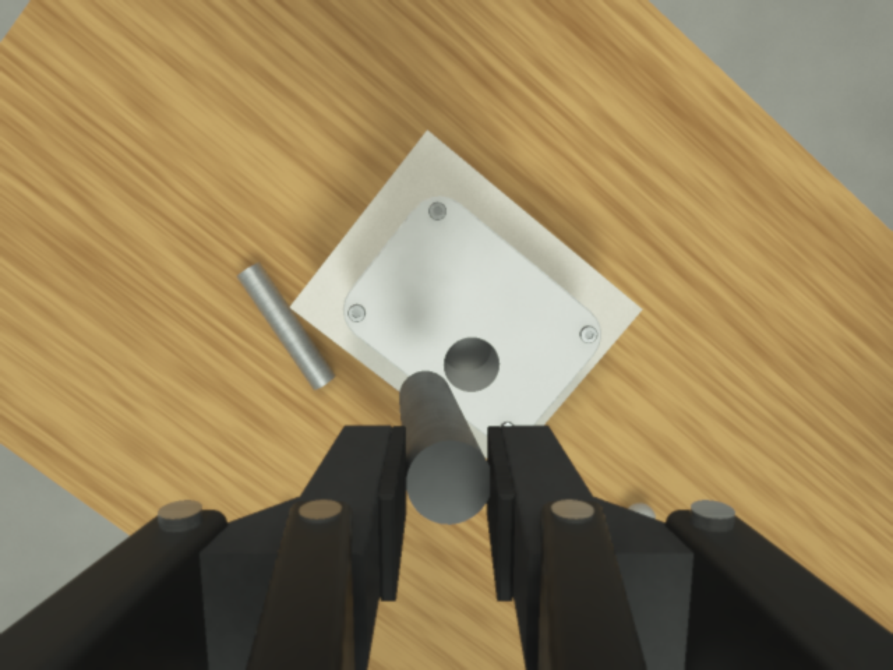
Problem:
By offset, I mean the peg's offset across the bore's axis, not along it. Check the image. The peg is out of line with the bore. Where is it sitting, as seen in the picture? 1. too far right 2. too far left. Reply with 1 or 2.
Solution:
2

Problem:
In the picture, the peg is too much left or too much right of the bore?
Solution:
Too much left

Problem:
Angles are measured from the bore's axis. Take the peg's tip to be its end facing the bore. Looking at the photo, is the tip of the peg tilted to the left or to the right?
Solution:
To the left.

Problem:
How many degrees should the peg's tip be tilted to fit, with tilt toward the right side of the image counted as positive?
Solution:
3°

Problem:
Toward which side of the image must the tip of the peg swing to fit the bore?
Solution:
Right

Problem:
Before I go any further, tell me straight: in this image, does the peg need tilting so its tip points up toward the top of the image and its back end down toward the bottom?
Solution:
Yes

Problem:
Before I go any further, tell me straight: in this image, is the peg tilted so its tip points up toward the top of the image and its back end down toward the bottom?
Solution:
No

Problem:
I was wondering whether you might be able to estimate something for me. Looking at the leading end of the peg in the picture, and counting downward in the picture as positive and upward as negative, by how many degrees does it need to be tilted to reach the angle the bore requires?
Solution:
-4°
